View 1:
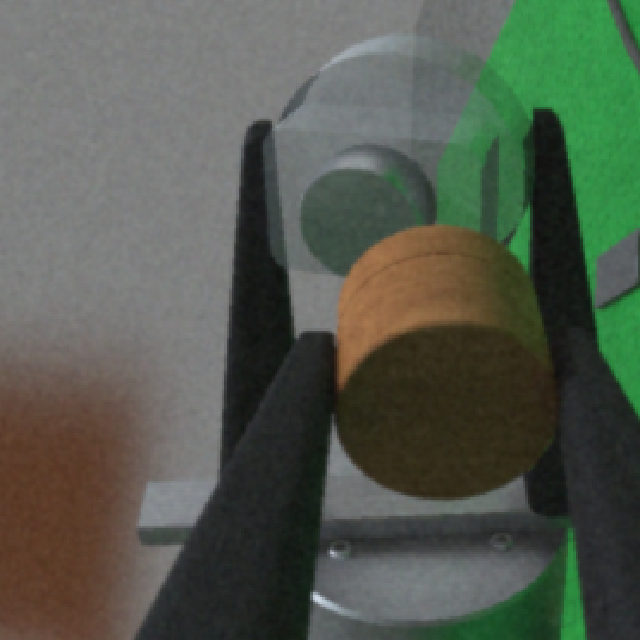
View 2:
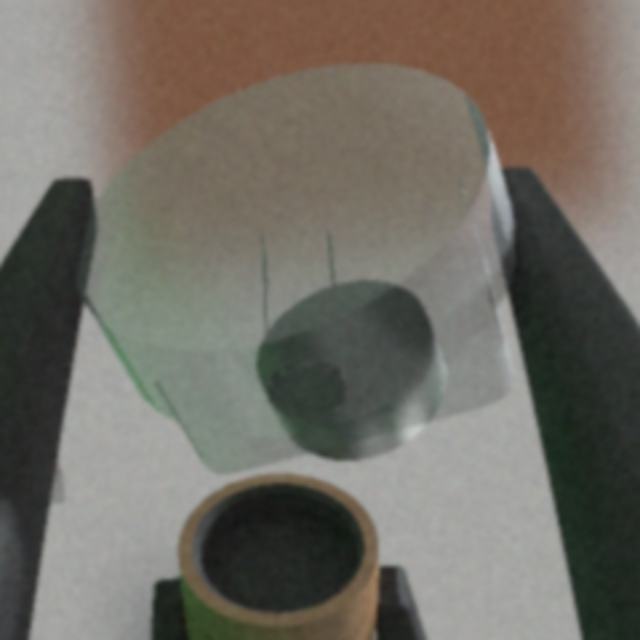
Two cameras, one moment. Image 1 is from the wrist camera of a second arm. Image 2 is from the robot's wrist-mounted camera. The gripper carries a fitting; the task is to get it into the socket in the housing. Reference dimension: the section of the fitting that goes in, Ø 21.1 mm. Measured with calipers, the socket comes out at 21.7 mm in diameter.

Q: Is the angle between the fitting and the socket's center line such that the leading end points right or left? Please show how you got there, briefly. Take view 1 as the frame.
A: Leading end at (357, 226)
30 mm back along its center line: (409, 159)
If it were straight, that would be at (359, 152)
The difference has a component of 50.4 px right
At about 5.47 px/mm, that's 50.4 / 5.47 = 9.2 mm
Its rear end leans asin(9.2 / 30) = 18° that way, so its leading end points left
Answer: Left
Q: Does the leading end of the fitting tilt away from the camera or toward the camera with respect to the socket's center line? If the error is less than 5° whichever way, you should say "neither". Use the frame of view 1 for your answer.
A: neither
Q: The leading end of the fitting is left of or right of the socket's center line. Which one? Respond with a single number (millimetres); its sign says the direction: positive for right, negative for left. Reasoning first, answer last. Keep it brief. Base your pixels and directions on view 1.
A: Leading end at (357, 226), socket at (437, 313)
Gap along the axis ≈ 27.2 mm
Pushed straight in, it lands at (356, 316)
Its miss has a component of 81.4 px left
Scale that way ≈ 7.23 px/mm
Offset = 81.4 / 7.23 = 11.3 mm
Answer: -11.3
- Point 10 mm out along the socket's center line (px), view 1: (433, 277)
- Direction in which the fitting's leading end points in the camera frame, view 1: [-0.28, 0.53, -0.80]
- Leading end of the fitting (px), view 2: (364, 397)
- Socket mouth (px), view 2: (278, 545)
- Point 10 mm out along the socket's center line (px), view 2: (276, 496)
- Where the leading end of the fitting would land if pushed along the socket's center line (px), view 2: (360, 542)
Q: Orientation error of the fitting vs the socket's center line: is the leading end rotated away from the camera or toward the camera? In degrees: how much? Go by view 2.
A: 3° away
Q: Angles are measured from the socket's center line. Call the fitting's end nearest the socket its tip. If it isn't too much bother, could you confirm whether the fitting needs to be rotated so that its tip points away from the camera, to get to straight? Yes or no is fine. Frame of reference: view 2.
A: No
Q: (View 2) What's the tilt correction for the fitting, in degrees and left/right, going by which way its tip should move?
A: 18° left
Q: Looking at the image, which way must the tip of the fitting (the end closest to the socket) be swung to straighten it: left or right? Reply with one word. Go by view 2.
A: left
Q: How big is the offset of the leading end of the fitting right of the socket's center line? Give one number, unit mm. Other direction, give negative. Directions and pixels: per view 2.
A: 11.3
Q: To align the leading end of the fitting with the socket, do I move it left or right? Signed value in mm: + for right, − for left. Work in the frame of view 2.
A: -11.3
